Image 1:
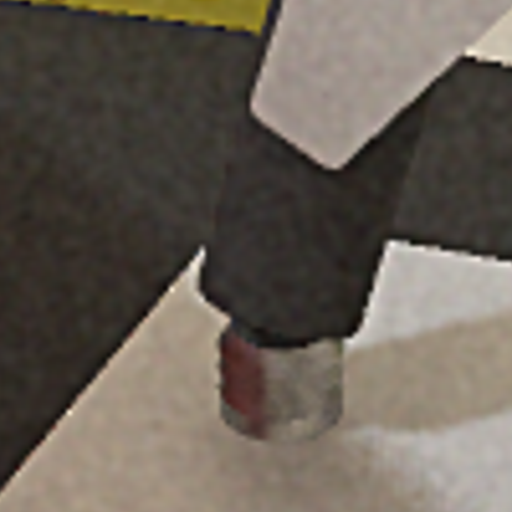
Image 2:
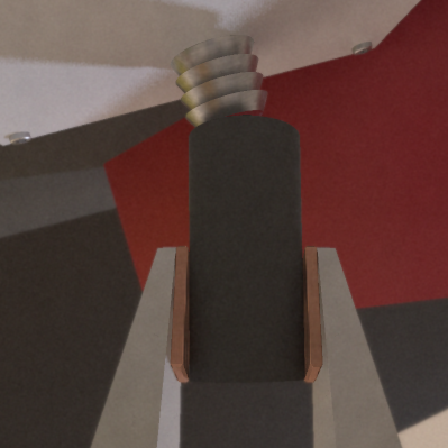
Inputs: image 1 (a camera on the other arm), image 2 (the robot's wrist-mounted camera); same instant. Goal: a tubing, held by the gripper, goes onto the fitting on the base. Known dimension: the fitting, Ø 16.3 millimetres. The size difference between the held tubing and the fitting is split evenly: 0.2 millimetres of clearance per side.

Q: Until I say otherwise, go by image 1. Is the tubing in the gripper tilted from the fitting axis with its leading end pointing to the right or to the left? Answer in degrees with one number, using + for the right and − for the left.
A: -15

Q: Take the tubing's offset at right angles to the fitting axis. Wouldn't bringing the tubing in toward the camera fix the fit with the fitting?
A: No

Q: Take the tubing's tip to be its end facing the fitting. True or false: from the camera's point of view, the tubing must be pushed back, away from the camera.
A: True

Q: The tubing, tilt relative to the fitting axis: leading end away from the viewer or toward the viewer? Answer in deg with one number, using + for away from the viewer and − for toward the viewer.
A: -12

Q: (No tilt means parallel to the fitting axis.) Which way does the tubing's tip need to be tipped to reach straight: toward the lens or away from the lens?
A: Away from the lens, by 12°.
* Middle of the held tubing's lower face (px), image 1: [278, 305]
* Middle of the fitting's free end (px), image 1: [281, 322]
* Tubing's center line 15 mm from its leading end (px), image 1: [311, 191]
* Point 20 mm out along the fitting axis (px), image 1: [281, 179]
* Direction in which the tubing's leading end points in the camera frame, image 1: [-0.27, 0.89, 0.38]
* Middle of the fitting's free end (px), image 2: [231, 121]
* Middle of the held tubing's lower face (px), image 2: [244, 137]
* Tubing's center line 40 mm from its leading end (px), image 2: [247, 347]
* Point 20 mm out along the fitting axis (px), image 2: [259, 223]
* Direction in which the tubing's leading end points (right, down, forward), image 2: [-0.01, -1.00, 0.09]
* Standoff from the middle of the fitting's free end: 3.5 mm
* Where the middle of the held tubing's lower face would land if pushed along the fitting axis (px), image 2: [239, 119]
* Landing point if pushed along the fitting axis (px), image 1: [278, 329]

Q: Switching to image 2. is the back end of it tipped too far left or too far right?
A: left

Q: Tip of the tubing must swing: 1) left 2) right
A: 1
